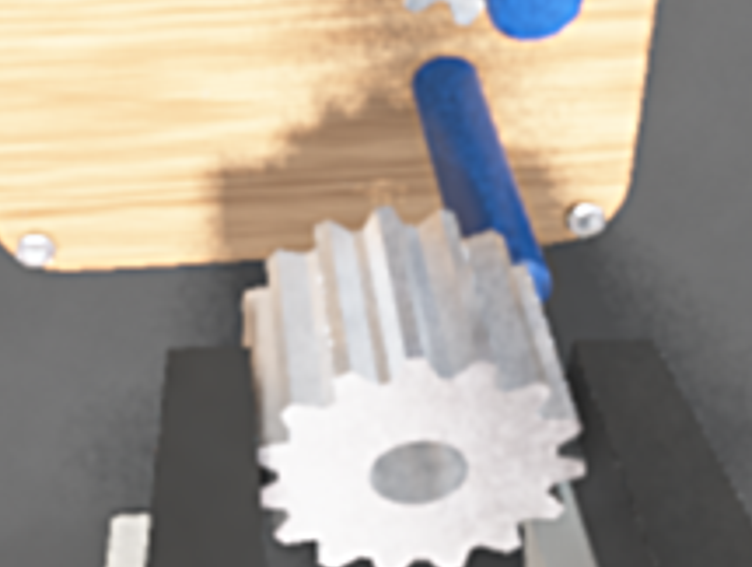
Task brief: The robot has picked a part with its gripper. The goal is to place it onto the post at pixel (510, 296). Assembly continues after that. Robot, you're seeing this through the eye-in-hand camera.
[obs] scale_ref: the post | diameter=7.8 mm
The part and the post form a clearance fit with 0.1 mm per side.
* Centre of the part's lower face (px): [387, 315]
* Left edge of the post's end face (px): [476, 303]
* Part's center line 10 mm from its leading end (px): [408, 421]
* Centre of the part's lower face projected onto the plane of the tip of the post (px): [385, 301]
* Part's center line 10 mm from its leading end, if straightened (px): [408, 421]

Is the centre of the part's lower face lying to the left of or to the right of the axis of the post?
Left

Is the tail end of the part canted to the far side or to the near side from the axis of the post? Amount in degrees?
0°
